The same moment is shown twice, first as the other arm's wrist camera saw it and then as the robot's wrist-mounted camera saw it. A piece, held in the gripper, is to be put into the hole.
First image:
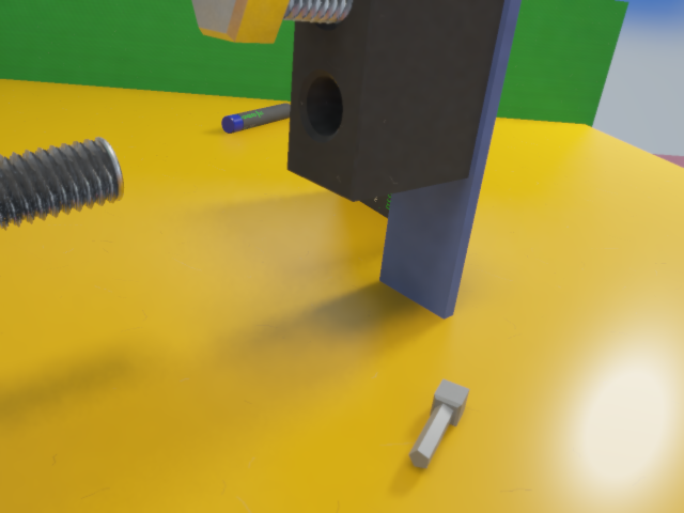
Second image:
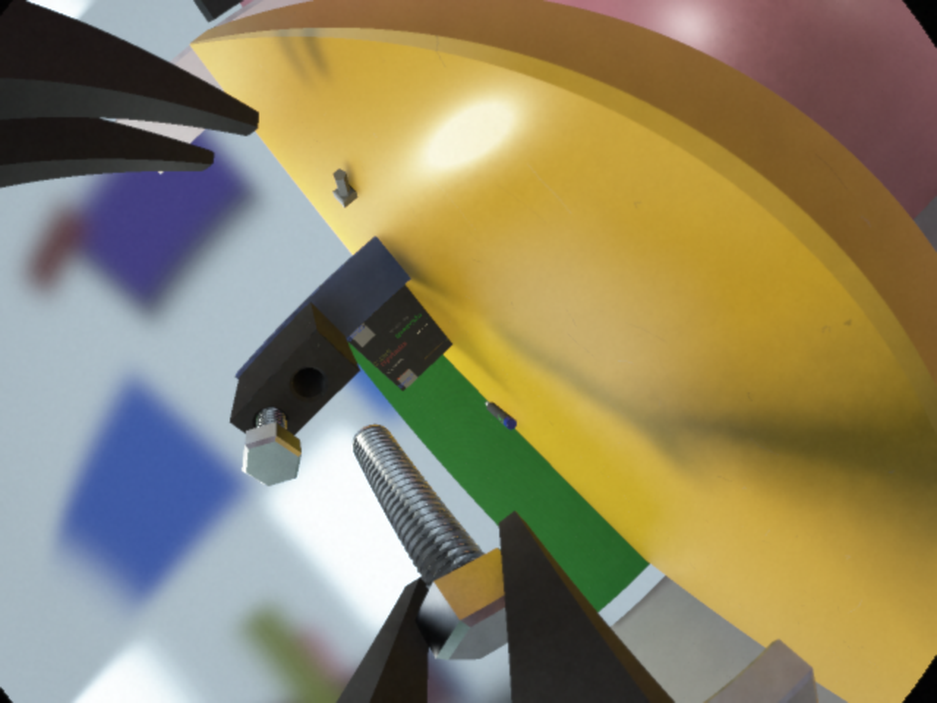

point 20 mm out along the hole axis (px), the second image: (311, 400)
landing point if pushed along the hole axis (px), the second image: (346, 378)
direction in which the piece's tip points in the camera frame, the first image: [0.75, -0.31, 0.59]
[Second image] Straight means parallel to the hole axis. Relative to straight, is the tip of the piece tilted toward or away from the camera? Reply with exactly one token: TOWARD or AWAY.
AWAY
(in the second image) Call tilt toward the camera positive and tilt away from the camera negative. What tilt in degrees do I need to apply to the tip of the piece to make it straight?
+4°
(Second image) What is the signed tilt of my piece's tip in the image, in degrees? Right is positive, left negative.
-4°
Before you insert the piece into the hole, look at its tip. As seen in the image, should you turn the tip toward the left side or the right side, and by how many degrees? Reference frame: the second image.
The right side, 4 degrees
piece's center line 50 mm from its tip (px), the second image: (416, 513)
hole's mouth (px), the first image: (319, 106)
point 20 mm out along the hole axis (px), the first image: (270, 109)
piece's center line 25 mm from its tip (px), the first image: (19, 189)
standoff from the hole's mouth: 66 mm
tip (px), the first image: (110, 169)
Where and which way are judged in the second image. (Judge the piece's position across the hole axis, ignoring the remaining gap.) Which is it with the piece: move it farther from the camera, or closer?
Move it closer to the camera, 3 mm.
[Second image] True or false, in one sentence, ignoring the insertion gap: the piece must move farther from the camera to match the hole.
False, it must not move farther from the camera.
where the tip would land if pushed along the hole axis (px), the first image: (291, 148)
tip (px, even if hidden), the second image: (371, 442)
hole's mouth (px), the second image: (309, 384)
